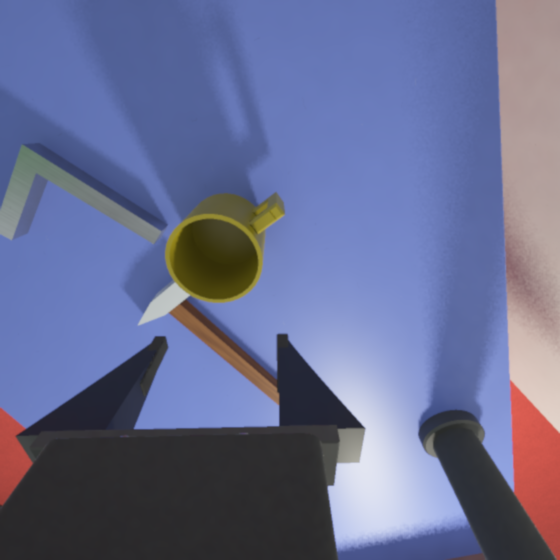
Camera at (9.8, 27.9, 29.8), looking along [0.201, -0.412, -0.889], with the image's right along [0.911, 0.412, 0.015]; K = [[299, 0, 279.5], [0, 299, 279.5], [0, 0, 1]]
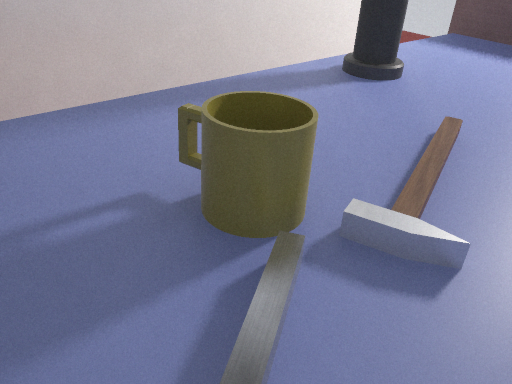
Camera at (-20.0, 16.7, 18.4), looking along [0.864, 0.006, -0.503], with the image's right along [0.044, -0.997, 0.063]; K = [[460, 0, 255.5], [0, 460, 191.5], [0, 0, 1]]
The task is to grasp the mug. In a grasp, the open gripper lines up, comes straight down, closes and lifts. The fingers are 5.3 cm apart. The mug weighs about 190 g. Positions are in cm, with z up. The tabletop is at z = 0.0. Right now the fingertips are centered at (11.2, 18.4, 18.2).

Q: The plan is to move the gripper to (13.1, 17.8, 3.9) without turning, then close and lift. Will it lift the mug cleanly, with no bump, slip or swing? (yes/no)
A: yes
